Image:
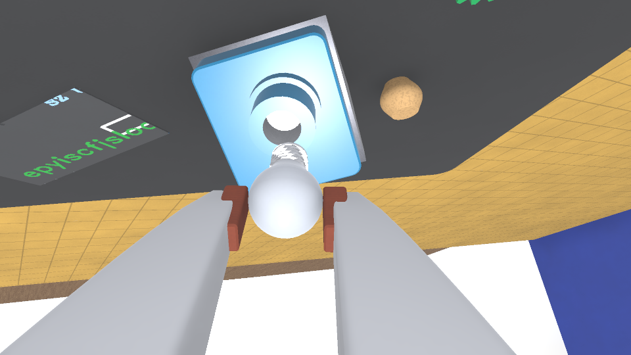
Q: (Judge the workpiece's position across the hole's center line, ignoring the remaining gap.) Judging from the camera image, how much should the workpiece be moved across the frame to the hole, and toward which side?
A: 4 mm toward the left

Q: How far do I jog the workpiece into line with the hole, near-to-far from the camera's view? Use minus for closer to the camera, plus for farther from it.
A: -6 mm
